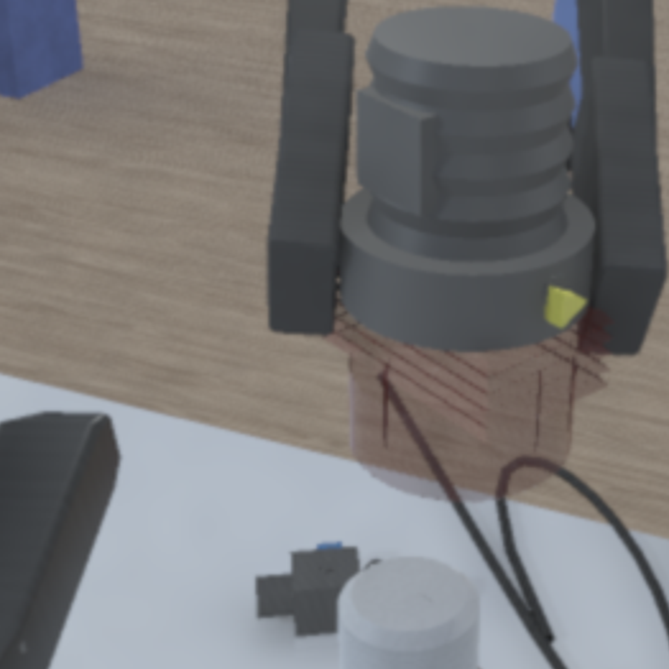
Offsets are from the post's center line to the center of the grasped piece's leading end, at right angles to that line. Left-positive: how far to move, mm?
7 mm
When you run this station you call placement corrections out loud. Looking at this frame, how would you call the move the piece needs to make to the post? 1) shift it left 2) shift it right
1
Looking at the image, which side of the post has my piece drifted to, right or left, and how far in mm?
Right, 7 mm
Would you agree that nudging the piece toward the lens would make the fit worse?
No
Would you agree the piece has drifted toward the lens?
No
